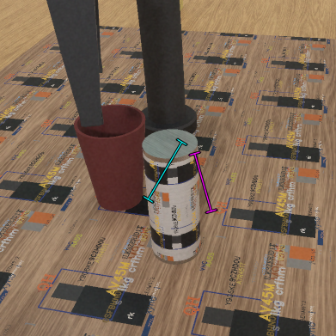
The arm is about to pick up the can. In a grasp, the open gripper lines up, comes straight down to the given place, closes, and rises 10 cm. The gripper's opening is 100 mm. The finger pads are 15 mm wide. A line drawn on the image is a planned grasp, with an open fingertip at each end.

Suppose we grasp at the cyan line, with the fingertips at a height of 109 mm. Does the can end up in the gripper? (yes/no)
yes
